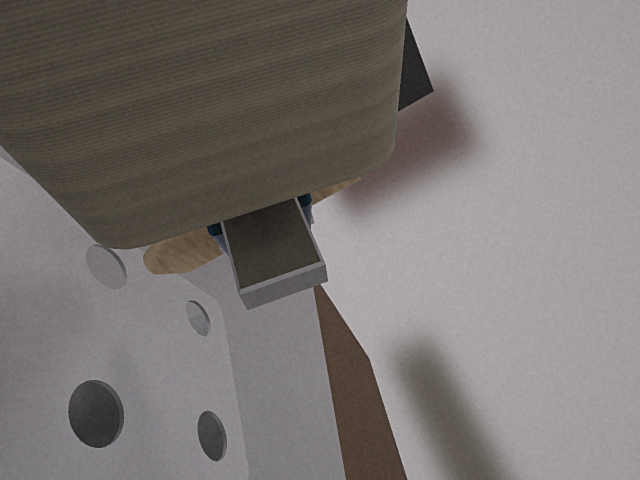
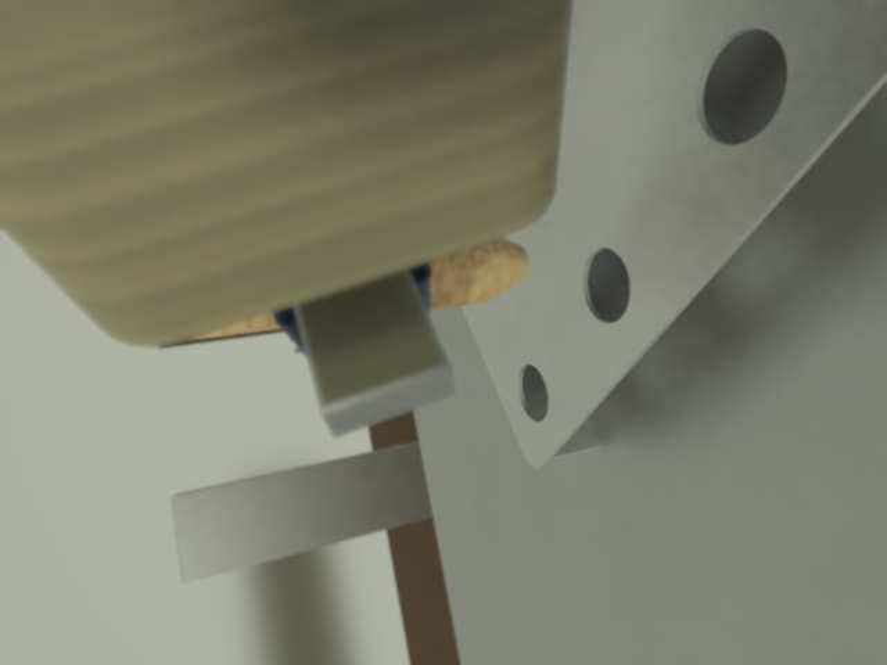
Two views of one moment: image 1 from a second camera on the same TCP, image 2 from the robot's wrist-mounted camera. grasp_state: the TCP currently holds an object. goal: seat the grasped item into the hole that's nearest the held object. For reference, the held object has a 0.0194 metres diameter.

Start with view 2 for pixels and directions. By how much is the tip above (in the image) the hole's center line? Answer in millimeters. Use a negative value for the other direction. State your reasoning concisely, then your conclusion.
Tip at [519, 262], hole at [604, 285]
Gap along the axis ≈ 21.3 mm
Pushed straight in, it lands at [586, 255]
Its miss has a component of 32.4 px up in the image
Scale that way ≈ 3.63 px/mm
Offset = 32.4 / 3.63 = 8.9 mm
So: 8.9
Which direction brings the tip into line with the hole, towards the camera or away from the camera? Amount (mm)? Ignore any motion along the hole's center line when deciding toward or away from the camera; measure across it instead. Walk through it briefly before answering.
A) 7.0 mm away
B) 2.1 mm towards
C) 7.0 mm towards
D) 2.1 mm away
View 2: tip at [519, 262], hole at [604, 285]
View 1: tip at [152, 263], hole at [107, 266]
Let g be the gap along the axis, d the offset away from view 2's camera, and s the offset downward in view 2
s ≈ -8.9 mm
In view 2 it looks 21.1 mm out along the axis: 0.8 g + 0.6 d + 0.02 s = 21.1
In view 1 it looks 7.2 mm across the axis (down is positive): 1.0 d - 0.02 s = 7.2
Solving: g = 21.3 mm, d = 7.0 mm
So: C
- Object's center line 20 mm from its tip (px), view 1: [196, 238]
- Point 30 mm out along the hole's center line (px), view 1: [169, 231]
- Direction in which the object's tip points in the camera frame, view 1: [-0.88, 0.46, 0.13]
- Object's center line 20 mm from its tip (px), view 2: [451, 269]
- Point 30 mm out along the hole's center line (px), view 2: [506, 298]
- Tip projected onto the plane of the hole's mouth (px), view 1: [106, 289]
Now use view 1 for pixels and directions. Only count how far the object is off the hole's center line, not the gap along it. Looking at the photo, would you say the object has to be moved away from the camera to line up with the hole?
Yes
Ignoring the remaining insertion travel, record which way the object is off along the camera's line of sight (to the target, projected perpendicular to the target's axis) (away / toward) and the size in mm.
Toward, 8.6 mm
